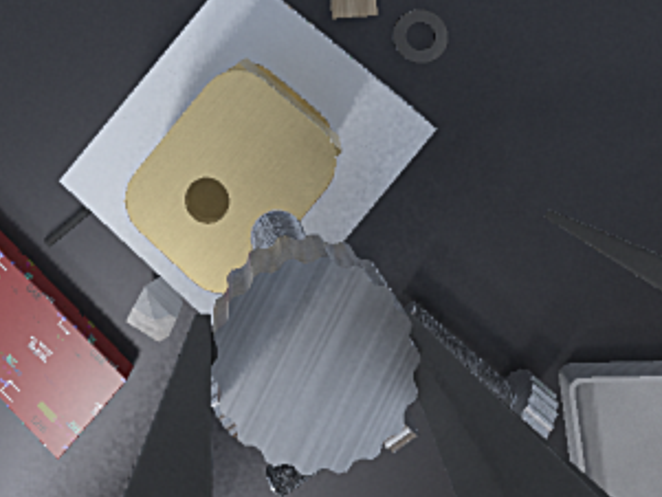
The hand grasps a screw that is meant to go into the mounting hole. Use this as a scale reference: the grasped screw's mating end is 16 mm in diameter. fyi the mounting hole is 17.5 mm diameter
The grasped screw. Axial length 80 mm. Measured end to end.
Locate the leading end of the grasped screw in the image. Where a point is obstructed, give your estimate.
[277, 236]
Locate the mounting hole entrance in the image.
[207, 200]
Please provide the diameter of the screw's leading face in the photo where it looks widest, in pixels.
52 px
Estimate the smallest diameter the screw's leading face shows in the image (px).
49 px
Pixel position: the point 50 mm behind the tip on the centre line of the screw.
[297, 302]
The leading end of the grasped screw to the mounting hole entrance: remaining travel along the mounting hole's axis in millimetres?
Unclear at this size: probably 55 to 86 mm. A closer look would settle it.
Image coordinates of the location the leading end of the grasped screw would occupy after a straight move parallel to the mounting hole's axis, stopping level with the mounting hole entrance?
[286, 184]
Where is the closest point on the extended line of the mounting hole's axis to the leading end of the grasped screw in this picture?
[174, 255]
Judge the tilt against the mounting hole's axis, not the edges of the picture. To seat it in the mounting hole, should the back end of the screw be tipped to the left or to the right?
left
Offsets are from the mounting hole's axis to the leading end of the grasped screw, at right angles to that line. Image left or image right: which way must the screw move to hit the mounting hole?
Image left
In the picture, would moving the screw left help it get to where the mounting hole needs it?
Yes
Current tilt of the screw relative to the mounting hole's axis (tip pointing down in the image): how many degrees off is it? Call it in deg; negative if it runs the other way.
-0.3
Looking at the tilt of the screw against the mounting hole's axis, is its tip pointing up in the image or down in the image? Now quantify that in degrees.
Up, 0.3°
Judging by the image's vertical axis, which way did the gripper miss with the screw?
Up
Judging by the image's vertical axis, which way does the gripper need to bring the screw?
Down
